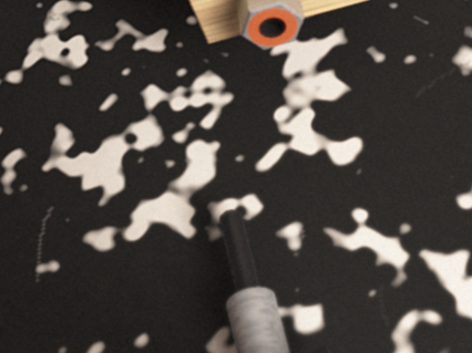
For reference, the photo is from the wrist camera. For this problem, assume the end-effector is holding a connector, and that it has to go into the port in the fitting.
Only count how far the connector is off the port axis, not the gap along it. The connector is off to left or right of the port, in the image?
Left
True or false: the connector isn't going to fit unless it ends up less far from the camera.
True
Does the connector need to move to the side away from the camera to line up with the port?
No
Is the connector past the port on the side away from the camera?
Yes
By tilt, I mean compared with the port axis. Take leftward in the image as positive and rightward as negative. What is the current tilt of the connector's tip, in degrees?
6°
